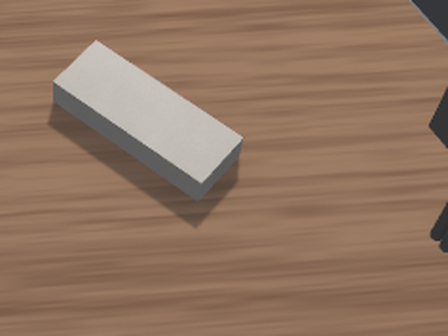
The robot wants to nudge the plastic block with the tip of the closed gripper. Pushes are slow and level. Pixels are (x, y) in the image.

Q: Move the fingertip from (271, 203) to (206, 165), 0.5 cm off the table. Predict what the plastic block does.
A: It slides along with almost no turn.
